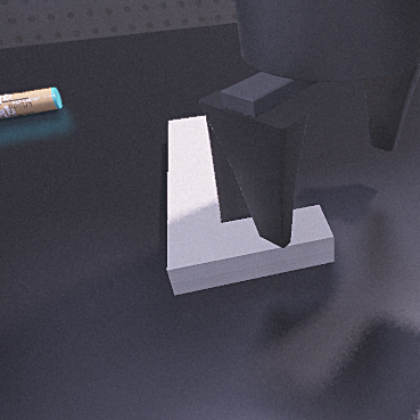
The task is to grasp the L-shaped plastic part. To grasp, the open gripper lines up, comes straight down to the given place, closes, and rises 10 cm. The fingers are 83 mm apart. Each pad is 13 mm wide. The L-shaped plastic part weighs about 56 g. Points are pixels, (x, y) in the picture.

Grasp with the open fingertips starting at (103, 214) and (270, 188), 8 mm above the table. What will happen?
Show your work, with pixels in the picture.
Way in: clear.
The fingers overlap it by 6 mm from their tips.
Width at the pads: 23 mm
Once gripped, the pads press on it head-on.
Weight: about 56 g
Center of mass: (211, 198), 9 mm horizontally from the middle of where it's gripped
The pads can hold that.
Answer: It's held firmly, and lifts cleanly.
